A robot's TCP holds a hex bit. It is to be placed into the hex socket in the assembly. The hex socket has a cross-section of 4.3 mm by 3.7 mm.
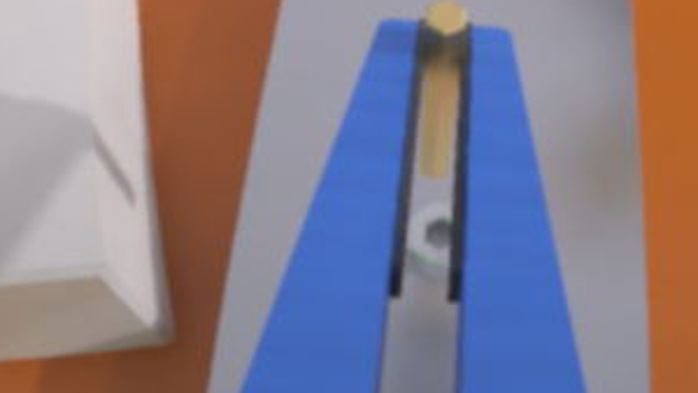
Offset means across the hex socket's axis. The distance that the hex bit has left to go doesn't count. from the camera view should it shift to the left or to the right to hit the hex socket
to the right
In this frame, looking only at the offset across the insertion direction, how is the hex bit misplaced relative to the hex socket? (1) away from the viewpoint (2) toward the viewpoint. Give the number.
1
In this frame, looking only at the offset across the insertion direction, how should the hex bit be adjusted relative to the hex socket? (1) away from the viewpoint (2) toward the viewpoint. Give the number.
2
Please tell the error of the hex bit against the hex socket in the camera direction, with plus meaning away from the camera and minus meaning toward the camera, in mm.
+1.6 mm
